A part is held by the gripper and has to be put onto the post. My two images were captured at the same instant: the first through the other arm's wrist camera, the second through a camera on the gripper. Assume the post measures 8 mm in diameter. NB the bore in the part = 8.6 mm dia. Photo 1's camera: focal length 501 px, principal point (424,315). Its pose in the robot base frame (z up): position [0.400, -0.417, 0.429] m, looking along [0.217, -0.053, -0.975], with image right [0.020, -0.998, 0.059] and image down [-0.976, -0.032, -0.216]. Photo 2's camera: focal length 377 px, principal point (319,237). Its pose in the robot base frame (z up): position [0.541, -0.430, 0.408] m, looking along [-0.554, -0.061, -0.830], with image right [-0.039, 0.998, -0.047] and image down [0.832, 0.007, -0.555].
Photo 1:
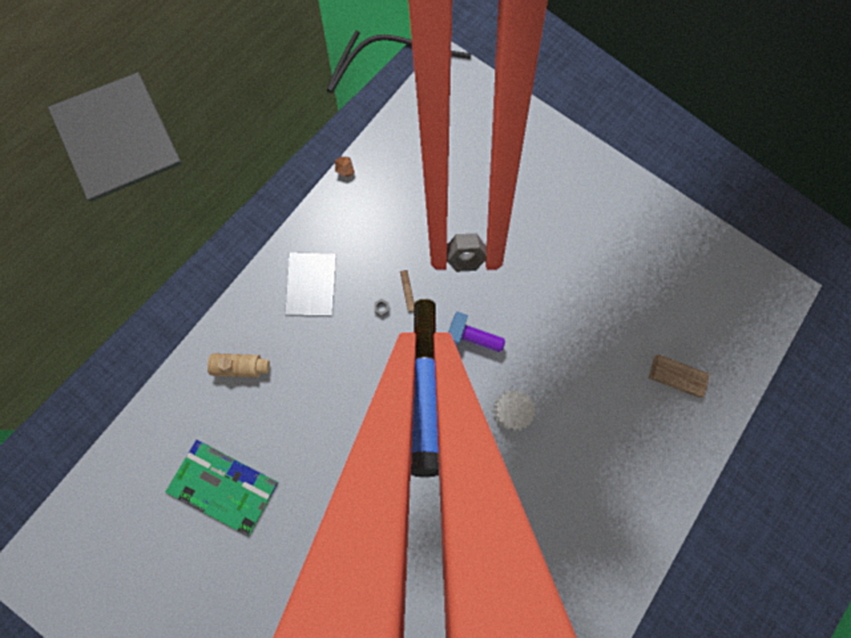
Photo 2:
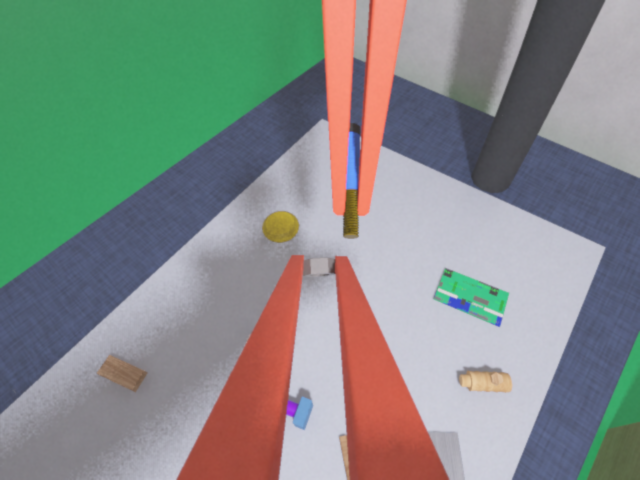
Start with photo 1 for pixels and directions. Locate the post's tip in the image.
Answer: (424,303)
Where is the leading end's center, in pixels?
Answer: (467,260)
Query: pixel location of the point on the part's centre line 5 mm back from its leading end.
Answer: (465,249)
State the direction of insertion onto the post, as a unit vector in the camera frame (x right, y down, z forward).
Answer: [0.00, 0.86, -0.51]
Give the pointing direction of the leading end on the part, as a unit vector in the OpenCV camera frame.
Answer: [0.09, 0.82, -0.56]
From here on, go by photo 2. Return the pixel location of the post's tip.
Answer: (350,236)
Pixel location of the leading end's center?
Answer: (318,259)
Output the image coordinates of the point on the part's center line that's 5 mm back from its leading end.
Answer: (319,271)
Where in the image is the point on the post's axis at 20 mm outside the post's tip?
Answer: (350,279)
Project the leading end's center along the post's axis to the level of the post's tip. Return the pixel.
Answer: (319,231)
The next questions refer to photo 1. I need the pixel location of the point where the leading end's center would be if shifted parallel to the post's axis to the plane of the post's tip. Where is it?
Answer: (469,291)
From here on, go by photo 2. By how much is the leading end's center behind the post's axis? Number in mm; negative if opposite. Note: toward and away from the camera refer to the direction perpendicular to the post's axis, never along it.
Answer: -8.3
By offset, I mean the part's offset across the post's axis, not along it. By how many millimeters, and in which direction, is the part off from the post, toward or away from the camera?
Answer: 8.3 mm toward the camera
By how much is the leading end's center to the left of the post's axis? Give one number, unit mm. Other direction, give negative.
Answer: 14.5
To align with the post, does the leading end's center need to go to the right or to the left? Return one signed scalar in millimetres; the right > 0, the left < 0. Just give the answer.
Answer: 14.5
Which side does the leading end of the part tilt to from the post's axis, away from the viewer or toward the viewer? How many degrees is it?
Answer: 3.5 deg toward
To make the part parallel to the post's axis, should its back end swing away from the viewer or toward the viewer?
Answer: toward
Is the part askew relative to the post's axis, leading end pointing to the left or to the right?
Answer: left
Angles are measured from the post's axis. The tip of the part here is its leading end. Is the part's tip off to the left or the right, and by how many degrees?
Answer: The left, 4.7°
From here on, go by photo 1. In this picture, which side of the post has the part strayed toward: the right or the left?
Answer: It has strayed toward the right.
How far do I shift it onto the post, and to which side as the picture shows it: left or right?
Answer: 15.3 mm to the left
